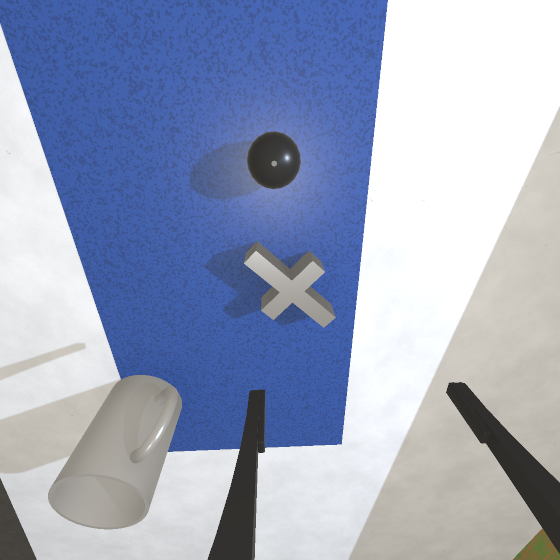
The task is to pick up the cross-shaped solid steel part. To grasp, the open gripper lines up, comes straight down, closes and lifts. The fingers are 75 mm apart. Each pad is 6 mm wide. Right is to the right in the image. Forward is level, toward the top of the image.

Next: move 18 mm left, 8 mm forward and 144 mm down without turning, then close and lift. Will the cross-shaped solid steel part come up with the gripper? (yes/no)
no
